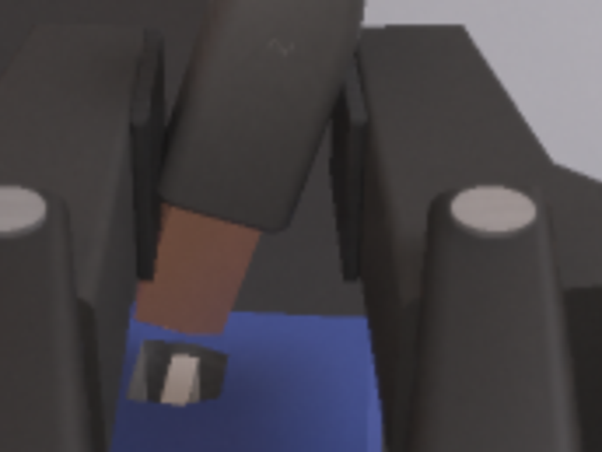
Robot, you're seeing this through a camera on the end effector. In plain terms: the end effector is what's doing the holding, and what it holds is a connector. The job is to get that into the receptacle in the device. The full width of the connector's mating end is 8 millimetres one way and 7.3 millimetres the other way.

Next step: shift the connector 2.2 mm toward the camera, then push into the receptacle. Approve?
No. Tilt the connector's back end 17.7° left and 2.1° toward the camera, pivoting on its leading end. Turn it 6.0° clockwise, as seen from its back end. Then make that move, and guide it straight in.
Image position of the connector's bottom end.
x=179, y=306
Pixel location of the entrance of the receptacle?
x=179, y=372
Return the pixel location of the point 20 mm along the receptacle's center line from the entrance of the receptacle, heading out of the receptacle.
x=172, y=172
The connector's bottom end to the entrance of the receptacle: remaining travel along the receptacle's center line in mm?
5.5 mm
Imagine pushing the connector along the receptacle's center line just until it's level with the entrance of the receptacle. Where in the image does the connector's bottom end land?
x=180, y=356
